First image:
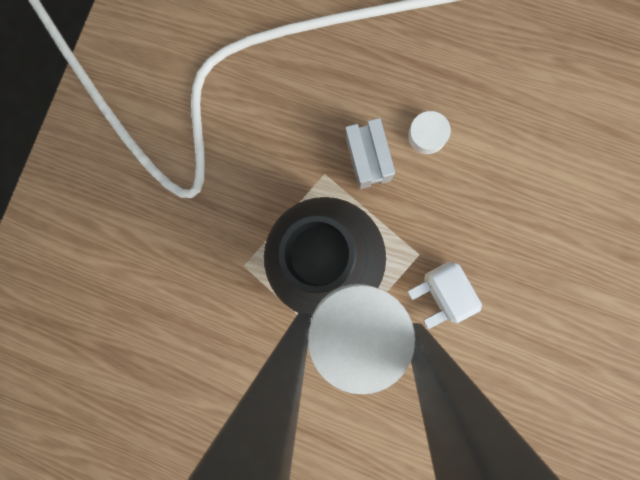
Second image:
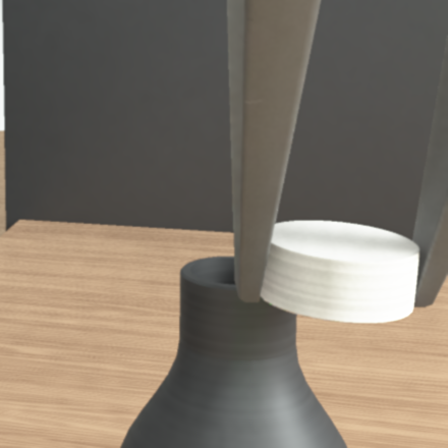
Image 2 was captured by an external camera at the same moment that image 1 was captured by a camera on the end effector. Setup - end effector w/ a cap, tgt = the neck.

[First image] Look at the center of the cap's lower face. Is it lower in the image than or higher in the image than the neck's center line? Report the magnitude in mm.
Lower, 22.4 mm
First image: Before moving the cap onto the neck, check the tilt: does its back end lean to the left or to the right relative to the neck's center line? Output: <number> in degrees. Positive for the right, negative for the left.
3.5
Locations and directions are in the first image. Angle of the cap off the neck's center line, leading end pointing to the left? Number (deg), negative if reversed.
3.5
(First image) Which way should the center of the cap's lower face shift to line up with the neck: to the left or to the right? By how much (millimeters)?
Left, 11.8 mm
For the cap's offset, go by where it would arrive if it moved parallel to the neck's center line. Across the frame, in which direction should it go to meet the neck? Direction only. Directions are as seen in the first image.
left
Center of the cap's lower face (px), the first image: x=357, y=332
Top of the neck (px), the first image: x=316, y=253
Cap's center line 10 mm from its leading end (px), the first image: x=361, y=338
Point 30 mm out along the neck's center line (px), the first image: x=306, y=248
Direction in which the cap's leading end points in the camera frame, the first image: [0.00, 0.06, 1.00]
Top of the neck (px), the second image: x=238, y=271
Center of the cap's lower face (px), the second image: x=333, y=298
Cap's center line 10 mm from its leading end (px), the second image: x=339, y=246
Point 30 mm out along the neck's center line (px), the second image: x=241, y=123
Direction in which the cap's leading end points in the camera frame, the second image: [-0.04, 0.98, 0.19]
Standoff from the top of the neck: 1.0 mm
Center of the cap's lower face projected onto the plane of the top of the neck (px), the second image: x=333, y=303
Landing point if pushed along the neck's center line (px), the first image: x=357, y=331
